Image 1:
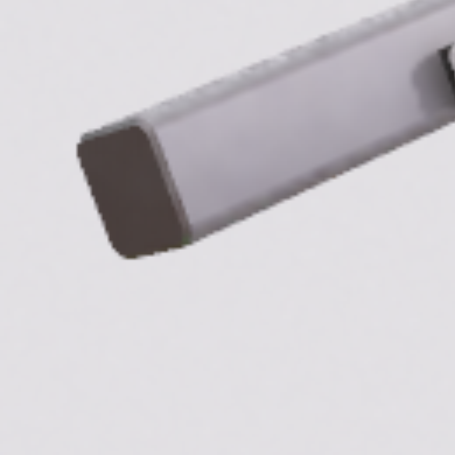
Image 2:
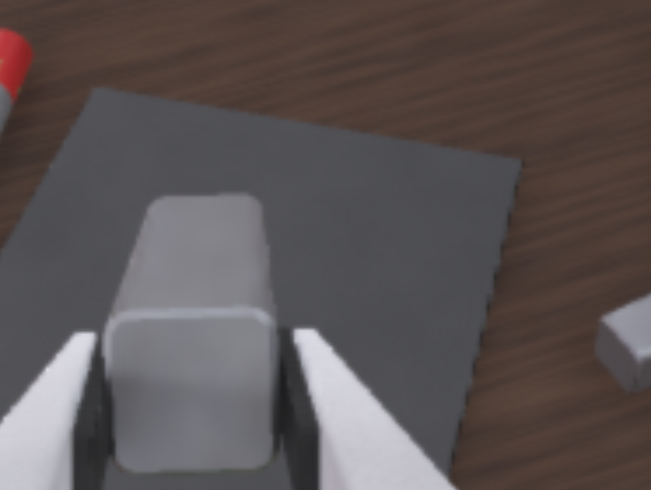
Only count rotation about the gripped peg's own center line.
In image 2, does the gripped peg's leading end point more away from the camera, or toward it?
away
